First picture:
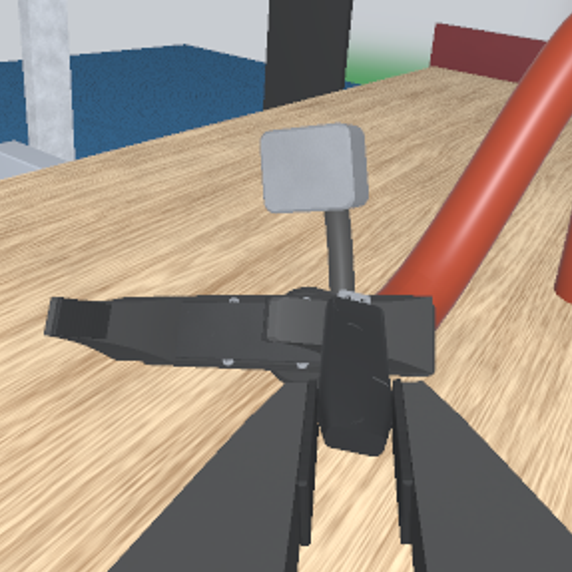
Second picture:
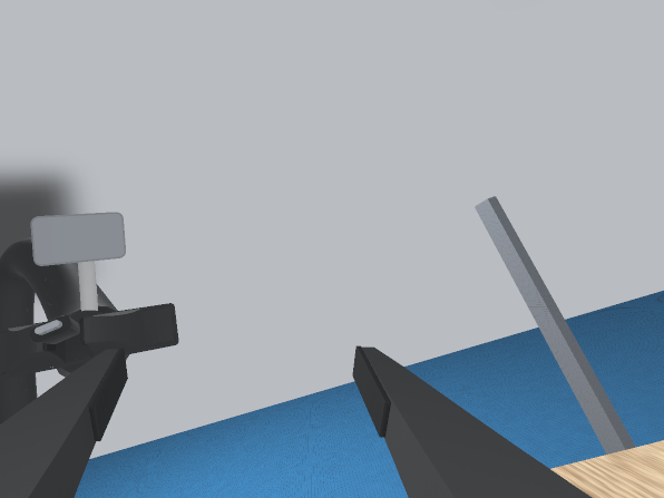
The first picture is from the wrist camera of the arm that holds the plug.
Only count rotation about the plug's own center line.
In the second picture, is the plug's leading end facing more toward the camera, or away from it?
toward

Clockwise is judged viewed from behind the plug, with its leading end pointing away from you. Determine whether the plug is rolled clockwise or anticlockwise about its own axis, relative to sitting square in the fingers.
clockwise

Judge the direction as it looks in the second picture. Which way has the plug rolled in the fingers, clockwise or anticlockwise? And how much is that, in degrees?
16 deg anticlockwise

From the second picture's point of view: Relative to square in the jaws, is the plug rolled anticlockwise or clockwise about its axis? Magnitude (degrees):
16 deg anticlockwise
